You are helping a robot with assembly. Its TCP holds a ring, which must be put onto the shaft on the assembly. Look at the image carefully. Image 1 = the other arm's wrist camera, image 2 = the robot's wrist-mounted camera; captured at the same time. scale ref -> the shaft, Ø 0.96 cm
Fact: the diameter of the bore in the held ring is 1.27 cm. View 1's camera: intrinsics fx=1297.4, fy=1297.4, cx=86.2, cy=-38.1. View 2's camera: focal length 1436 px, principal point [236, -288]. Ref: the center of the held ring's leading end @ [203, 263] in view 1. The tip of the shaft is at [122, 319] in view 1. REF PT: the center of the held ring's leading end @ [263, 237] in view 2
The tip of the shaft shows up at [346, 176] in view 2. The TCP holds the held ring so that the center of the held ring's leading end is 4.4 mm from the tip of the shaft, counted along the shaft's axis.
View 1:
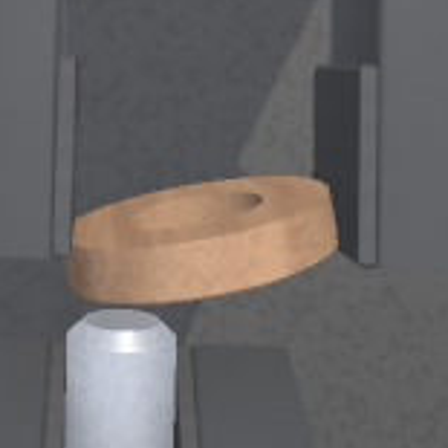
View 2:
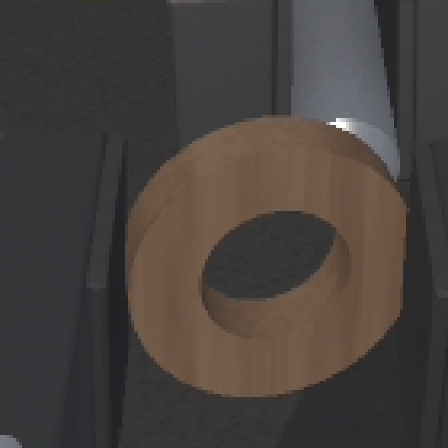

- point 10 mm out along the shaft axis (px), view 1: [125, 205]
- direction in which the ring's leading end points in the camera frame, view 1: [0.18, 0.98, 0.00]
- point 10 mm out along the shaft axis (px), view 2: [354, 252]
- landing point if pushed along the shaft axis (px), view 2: [263, 204]
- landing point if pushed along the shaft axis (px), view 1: [202, 312]
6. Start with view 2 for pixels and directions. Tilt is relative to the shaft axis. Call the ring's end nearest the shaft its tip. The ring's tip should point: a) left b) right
b
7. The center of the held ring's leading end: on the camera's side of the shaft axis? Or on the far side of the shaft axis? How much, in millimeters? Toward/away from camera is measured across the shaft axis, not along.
far side, 2.6 mm
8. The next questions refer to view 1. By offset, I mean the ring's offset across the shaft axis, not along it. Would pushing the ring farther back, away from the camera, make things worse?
Yes
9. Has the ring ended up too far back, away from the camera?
Yes
